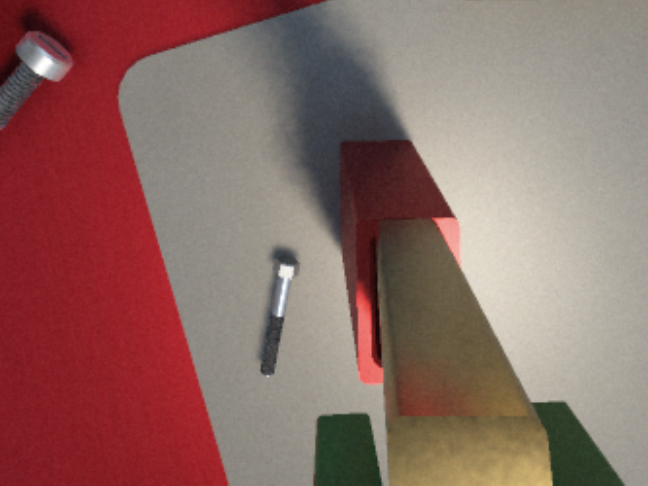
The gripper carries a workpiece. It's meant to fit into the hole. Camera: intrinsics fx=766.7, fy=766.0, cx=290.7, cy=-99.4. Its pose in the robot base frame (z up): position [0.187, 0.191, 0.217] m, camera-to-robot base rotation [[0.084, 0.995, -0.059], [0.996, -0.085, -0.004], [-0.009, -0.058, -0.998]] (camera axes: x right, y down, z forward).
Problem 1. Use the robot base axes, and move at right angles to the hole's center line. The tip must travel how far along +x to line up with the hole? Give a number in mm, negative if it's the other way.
4.4

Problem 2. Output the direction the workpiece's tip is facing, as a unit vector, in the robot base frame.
[0.19, 0.07, -0.98]

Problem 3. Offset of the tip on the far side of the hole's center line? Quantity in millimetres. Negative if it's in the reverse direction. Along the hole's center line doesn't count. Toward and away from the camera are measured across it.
-4.2

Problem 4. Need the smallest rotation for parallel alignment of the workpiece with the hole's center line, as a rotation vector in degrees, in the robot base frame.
[-4, 11, 0]

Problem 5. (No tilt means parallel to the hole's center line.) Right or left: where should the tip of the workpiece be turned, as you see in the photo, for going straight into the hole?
left

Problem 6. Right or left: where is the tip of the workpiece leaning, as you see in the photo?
right

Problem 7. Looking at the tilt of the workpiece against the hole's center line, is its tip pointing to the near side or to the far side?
far side

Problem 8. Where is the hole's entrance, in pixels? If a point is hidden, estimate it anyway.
[409, 300]

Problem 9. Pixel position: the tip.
[410, 283]

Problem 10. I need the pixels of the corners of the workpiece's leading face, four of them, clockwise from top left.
[374, 219], [437, 218], [447, 350], [381, 350]

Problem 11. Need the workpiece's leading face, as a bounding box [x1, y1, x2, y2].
[374, 218, 447, 350]

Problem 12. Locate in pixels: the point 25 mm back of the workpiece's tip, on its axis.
[418, 321]

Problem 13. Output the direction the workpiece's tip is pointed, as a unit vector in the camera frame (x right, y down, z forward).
[0.09, 0.24, 0.97]

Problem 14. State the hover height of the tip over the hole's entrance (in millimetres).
2.7

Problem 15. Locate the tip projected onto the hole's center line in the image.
[411, 306]

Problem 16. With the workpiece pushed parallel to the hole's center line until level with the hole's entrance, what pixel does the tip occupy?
[408, 277]

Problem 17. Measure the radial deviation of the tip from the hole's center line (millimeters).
4.4
